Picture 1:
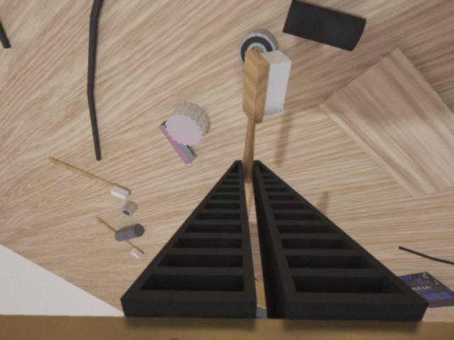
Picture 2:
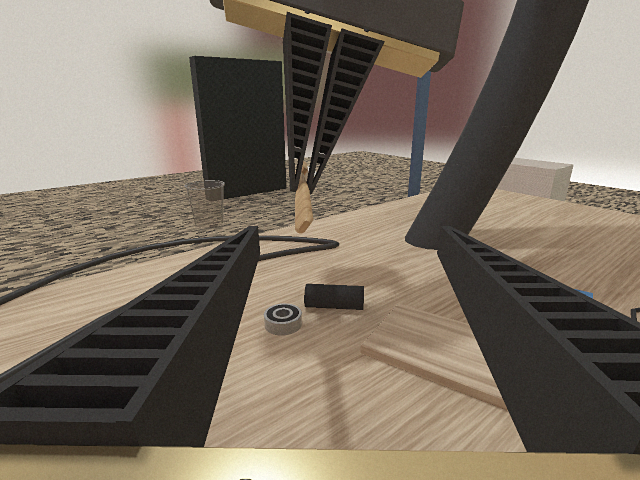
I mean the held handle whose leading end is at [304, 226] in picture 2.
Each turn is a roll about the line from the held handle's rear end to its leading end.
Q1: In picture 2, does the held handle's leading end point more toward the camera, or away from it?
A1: Toward
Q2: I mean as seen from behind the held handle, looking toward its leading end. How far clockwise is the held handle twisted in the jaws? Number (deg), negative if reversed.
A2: -22
